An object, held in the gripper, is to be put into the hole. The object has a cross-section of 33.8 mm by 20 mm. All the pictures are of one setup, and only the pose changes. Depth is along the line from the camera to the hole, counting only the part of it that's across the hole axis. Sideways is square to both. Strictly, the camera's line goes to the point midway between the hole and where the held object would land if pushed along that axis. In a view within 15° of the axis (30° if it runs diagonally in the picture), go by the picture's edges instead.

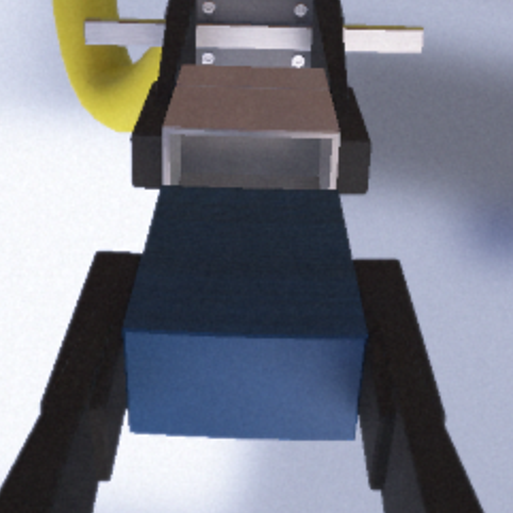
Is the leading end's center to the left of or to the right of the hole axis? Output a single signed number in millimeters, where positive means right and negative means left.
0.0
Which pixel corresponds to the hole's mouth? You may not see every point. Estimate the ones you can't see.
[249, 182]
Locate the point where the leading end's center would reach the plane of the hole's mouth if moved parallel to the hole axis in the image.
[249, 182]
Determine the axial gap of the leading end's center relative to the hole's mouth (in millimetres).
24.1

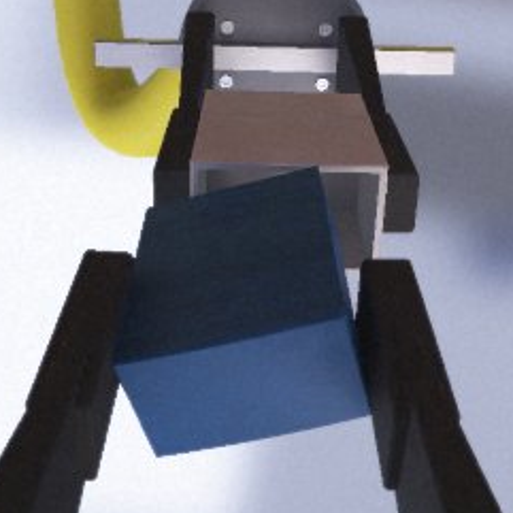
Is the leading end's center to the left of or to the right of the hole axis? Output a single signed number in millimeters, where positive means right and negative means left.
-8.3
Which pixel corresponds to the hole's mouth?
[287, 221]
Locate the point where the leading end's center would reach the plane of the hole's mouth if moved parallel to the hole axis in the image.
[245, 221]
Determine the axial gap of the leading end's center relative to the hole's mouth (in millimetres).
4.0

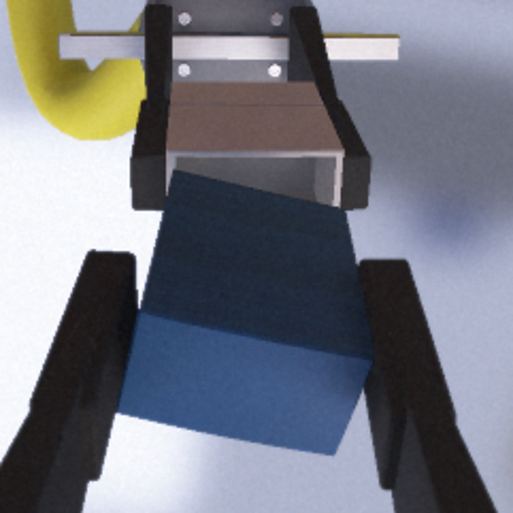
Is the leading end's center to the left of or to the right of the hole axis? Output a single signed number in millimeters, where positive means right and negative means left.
-2.3
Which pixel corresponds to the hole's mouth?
[254, 202]
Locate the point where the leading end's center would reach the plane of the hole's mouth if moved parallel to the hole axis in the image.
[241, 186]
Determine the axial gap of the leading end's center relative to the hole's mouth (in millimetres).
21.6

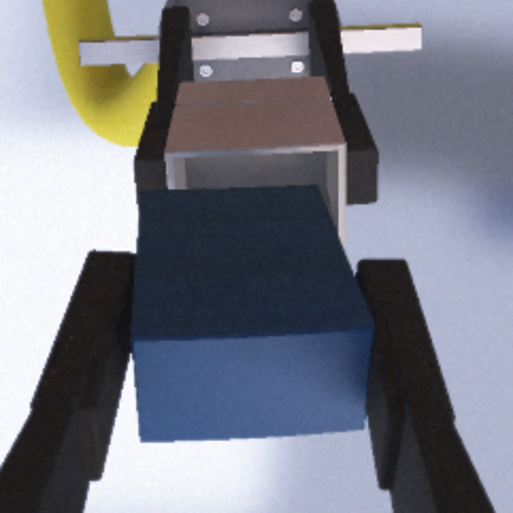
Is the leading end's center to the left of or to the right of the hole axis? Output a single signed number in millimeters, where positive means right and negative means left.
-5.8
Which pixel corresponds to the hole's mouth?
[257, 200]
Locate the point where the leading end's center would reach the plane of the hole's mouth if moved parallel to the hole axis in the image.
[230, 190]
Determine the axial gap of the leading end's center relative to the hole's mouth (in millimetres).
19.5

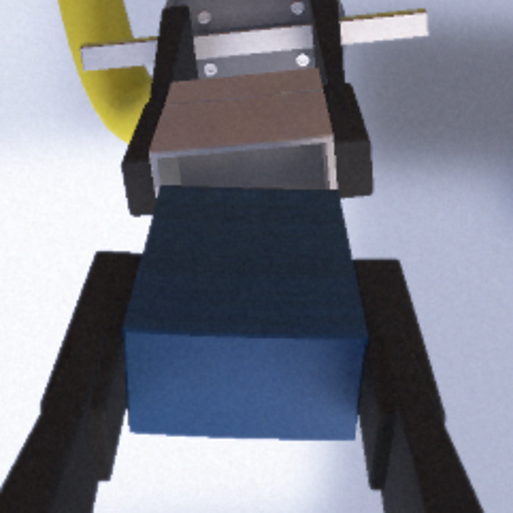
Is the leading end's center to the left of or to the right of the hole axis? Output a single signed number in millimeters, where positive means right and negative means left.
0.6
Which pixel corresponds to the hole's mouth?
[246, 197]
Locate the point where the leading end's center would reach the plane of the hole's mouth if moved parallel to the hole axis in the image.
[249, 198]
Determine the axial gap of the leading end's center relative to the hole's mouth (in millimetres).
15.7

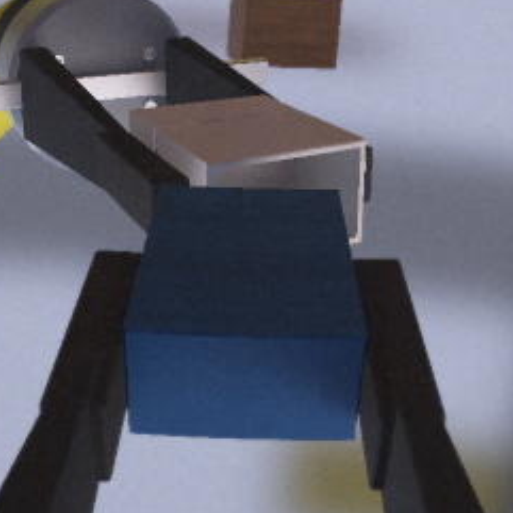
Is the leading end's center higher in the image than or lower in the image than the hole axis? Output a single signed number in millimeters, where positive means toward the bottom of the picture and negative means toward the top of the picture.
9.4
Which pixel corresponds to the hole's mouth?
[290, 206]
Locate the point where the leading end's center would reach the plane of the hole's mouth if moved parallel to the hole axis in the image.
[225, 215]
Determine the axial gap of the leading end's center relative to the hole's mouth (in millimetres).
10.4

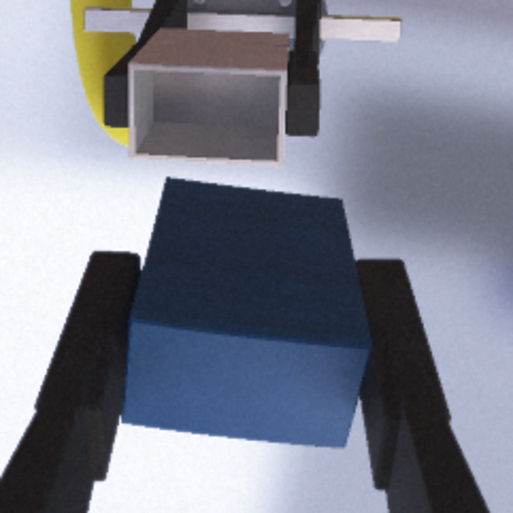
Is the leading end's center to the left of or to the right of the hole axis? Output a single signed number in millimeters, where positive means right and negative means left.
14.8
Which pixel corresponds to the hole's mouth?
[206, 116]
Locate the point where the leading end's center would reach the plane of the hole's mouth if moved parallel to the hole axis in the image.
[258, 157]
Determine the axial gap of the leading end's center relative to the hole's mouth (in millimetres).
44.9

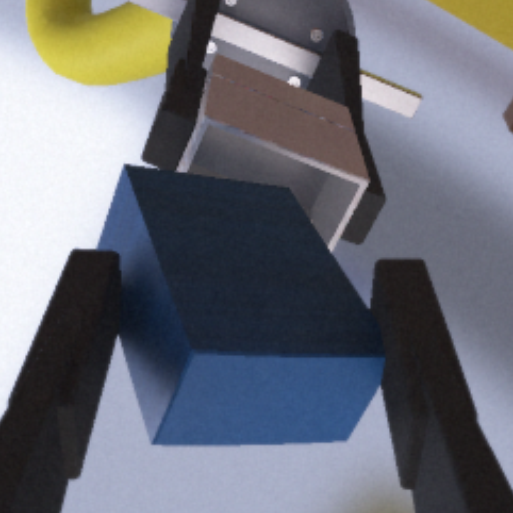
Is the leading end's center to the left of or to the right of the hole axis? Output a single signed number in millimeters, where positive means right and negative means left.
-14.3
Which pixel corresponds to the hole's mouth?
[265, 197]
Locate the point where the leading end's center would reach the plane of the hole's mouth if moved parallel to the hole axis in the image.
[200, 175]
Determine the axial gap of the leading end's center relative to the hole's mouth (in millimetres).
20.3
